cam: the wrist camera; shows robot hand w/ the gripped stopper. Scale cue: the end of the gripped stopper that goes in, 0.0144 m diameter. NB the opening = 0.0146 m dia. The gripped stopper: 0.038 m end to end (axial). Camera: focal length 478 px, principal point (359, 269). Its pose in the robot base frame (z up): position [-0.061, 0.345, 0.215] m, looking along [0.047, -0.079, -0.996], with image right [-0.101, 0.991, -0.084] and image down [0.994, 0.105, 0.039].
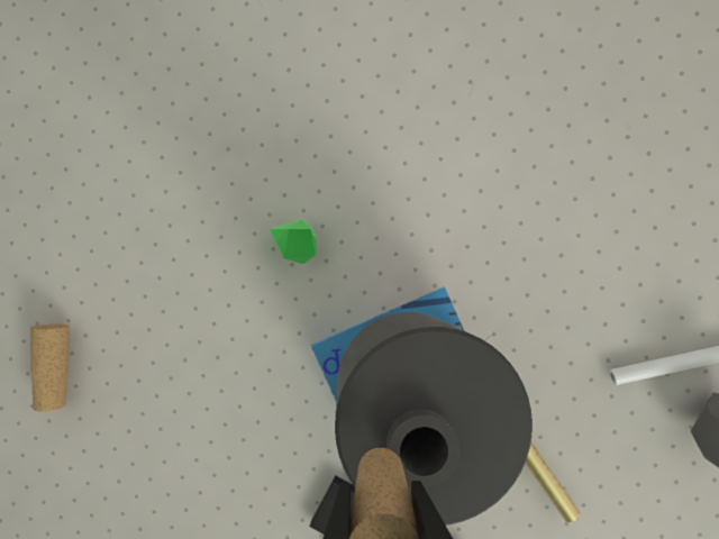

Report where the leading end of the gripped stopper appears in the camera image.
(380, 469)
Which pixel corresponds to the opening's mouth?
(424, 451)
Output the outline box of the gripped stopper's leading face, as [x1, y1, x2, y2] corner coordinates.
[358, 447, 402, 491]
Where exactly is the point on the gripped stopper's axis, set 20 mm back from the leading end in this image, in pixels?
(382, 505)
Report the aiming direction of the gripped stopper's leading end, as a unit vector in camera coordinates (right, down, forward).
[0.02, -0.02, 1.00]
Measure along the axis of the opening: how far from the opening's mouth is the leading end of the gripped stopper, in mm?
5.0 mm
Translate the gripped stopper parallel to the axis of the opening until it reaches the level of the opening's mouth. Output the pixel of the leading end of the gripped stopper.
(379, 462)
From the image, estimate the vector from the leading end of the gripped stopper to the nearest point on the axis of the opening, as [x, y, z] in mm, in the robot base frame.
[-4.6, 12.9, -1.7]
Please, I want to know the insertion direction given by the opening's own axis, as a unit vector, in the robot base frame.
[0.06, -0.11, -0.99]
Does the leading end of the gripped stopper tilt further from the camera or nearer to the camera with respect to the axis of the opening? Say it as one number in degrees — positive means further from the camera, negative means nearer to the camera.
-1
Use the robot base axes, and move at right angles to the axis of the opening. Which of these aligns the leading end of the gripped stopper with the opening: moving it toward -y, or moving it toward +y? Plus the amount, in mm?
12.9 mm +y
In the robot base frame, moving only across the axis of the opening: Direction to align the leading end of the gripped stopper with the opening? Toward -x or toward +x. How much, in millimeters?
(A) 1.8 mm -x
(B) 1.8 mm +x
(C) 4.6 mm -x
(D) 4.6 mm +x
C
